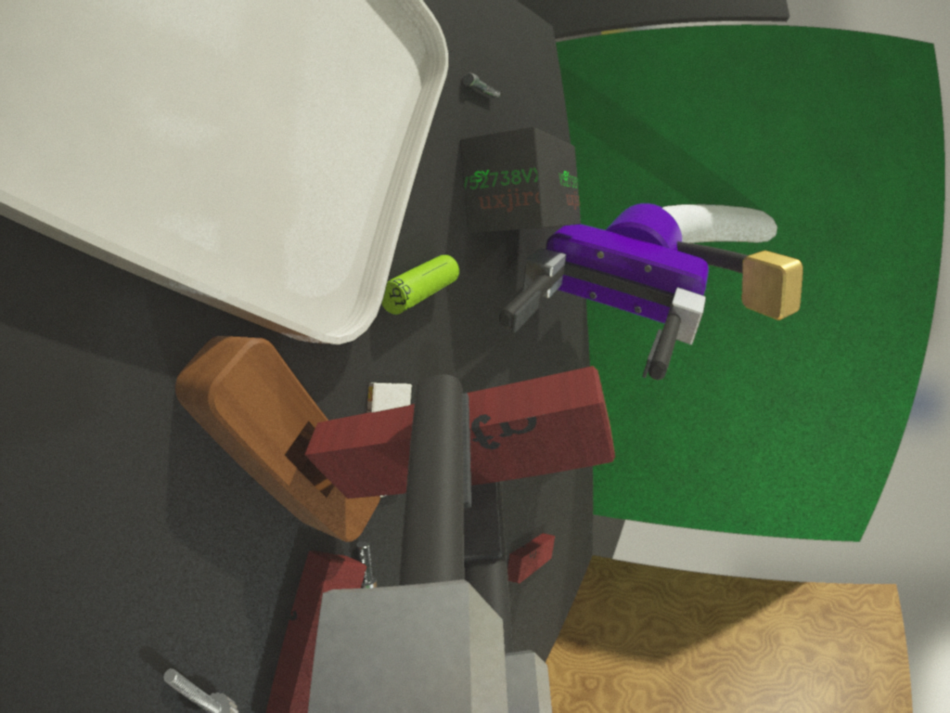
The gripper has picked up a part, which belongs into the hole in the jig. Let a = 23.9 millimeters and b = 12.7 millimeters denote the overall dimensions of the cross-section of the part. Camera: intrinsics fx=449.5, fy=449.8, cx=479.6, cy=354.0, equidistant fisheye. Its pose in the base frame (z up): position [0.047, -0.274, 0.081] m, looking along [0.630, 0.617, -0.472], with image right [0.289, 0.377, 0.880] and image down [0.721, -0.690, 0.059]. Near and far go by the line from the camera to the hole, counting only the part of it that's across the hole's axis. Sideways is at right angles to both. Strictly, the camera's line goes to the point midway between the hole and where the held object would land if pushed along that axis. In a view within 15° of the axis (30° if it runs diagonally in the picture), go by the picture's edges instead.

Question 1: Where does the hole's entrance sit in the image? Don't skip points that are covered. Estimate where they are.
[317, 461]
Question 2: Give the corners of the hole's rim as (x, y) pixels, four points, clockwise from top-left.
[308, 420], [346, 465], [326, 498], [284, 455]
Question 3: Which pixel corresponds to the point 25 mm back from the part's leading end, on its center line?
[397, 452]
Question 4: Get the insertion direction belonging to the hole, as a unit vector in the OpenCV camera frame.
[-0.88, -0.06, 0.47]
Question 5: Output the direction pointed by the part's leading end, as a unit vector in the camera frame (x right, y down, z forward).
[-0.94, 0.22, 0.27]
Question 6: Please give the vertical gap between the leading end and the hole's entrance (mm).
5
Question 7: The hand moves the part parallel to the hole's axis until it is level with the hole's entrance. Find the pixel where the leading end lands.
[319, 458]
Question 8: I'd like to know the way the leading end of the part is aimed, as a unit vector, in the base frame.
[0.05, -0.34, -0.94]
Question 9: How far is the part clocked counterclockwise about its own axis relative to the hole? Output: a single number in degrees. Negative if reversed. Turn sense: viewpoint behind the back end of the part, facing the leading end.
-1.4
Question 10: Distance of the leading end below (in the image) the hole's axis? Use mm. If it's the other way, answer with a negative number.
-1
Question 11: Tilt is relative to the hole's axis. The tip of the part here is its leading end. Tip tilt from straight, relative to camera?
5.1° toward the camera.
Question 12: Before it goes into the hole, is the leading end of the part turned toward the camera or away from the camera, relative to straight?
toward
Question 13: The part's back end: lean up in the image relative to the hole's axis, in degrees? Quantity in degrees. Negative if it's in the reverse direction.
19.4
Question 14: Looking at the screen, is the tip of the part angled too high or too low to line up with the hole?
Too low
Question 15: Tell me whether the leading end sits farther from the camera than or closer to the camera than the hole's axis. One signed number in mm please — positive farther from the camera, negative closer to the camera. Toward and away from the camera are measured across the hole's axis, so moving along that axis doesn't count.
1
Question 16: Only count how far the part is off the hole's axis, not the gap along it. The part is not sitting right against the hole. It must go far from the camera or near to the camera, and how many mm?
Near to the camera, by 1 mm.
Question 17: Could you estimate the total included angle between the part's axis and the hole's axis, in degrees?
20.1
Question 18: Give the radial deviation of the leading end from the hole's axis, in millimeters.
1
